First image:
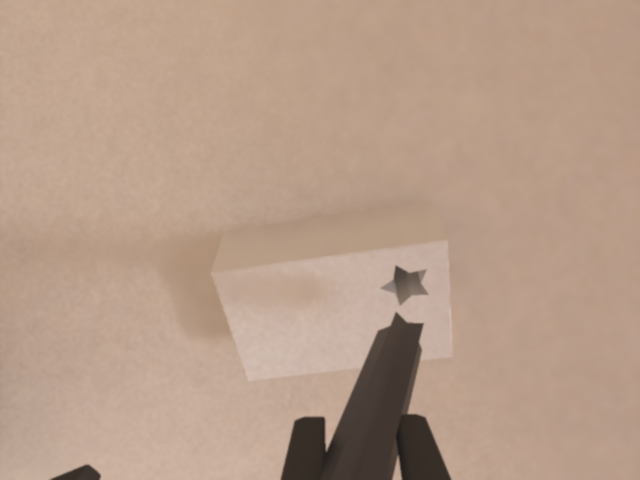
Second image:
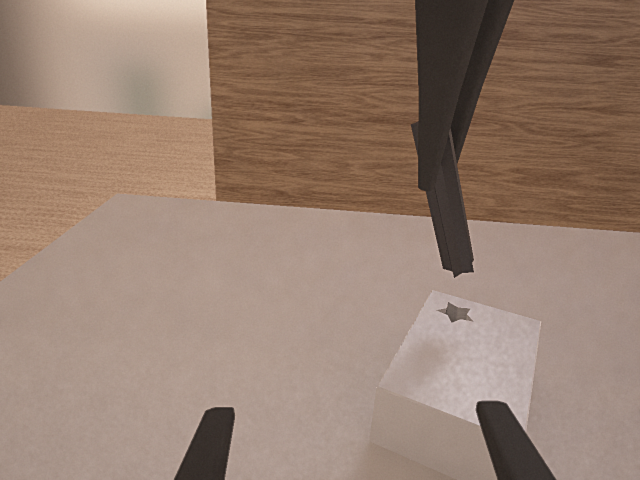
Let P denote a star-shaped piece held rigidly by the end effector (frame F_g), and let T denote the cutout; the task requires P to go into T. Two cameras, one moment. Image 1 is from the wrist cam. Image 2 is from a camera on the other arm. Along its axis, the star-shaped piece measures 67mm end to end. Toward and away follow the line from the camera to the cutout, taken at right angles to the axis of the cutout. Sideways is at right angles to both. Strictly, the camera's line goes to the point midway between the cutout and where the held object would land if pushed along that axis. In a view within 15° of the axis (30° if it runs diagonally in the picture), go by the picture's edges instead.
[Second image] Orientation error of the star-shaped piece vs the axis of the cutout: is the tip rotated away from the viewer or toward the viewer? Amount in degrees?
Away, 13°
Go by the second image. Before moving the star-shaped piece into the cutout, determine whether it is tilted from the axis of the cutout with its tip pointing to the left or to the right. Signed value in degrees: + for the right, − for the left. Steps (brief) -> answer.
Tip at (459, 267)
30 mm back along its center line: (448, 208)
If it were straight, that would be at (473, 201)
The difference has a component of 23.3 px to the left
At about 2.63 px/mm, that's 23.3 / 2.63 = 8.9 mm
Its tail end leans asin(8.9 / 30) = 17° that way, so its tip points to the right
Answer: +17
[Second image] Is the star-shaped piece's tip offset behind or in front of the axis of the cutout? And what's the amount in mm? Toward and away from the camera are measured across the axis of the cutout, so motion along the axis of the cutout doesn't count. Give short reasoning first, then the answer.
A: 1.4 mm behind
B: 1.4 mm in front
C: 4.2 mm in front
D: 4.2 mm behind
The second image: tip at (459, 267), cutout at (456, 312)
The first image: tip at (402, 333), cutout at (406, 284)
Let g be the gap along the axis, d the offset away from the second image's camera, and s the offset to the right in the second image
s ≈ -2.4 mm
In the second image it looks 19.1 mm out along the axis: 0.84 g + 0.54 d = 19.1
In the first image it looks -4.2 mm across the axis (right is positive): 1.0 d - 0.01 s = -4.2
Solving: g = 25.5 mm, d = -4.2 mm
Answer: C
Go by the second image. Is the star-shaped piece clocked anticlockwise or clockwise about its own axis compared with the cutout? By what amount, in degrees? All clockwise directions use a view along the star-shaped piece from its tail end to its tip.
Clockwise, 7°
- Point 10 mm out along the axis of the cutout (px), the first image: (410, 303)
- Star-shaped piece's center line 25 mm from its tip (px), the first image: (387, 380)
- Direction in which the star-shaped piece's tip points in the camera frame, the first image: [0.30, -0.28, 0.91]
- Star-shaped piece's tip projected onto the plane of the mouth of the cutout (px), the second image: (449, 316)
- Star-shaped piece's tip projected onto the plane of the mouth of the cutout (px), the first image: (392, 282)
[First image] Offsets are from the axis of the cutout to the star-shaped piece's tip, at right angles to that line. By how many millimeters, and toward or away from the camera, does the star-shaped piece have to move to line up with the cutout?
2.3 mm away from the camera.
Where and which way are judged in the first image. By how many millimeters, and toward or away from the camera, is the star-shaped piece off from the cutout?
2.3 mm toward the camera.
